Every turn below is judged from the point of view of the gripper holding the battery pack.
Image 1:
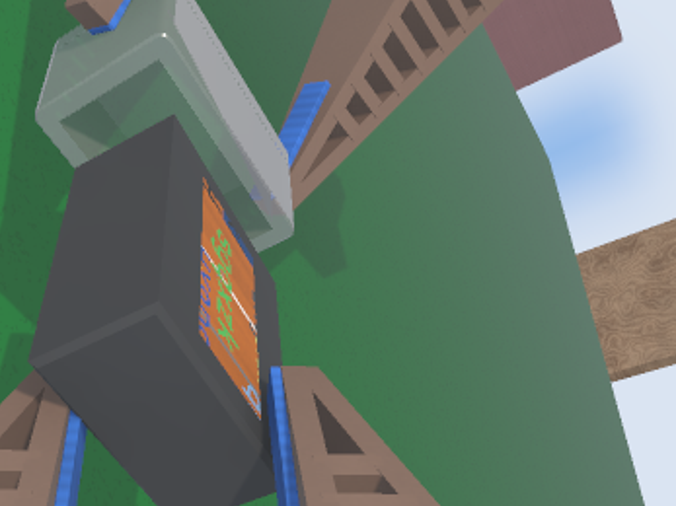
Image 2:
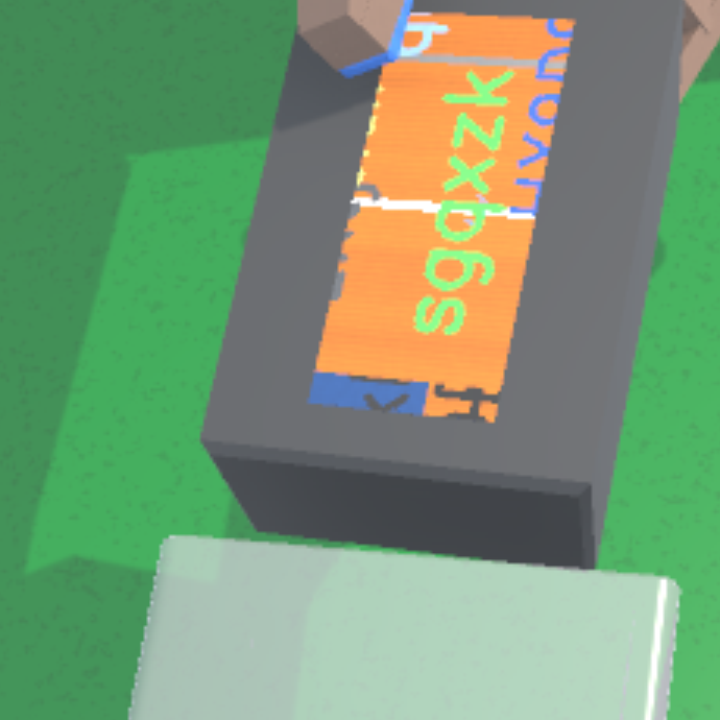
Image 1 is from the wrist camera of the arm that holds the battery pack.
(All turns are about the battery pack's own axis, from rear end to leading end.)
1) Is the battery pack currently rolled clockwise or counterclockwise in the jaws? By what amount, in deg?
Counterclockwise, 31.0 degrees
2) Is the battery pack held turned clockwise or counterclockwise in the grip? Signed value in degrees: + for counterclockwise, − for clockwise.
+31.0
